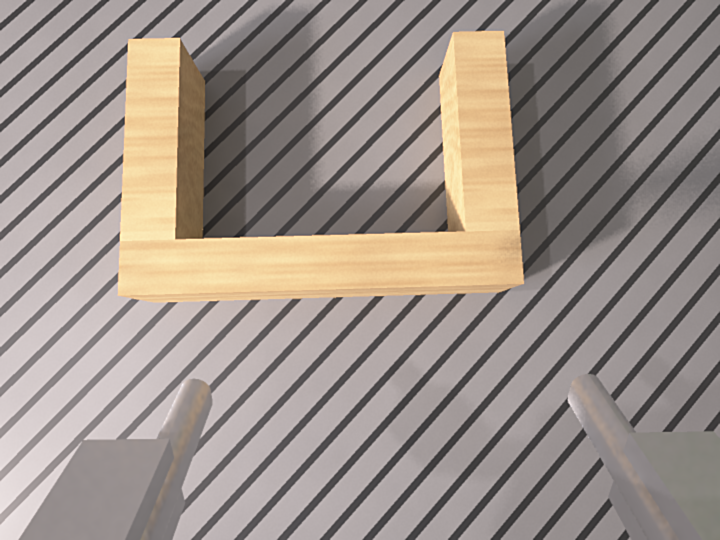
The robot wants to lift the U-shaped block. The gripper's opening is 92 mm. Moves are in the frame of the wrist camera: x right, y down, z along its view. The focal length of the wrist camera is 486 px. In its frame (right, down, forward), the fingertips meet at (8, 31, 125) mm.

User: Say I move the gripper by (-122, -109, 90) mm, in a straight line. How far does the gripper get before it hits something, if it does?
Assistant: All the way

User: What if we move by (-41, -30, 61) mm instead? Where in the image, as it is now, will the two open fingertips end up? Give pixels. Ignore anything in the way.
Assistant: (154, 274) and (394, 272)

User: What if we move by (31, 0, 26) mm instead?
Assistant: (338, 372) and (633, 369)

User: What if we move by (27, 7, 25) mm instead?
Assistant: (324, 395) and (621, 391)

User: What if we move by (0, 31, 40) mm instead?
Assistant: (247, 455) and (518, 451)

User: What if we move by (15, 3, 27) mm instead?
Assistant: (287, 379) and (580, 376)

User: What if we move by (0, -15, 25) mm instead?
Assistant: (236, 324) and (534, 321)

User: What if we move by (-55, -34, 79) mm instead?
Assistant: (138, 265) and (357, 263)
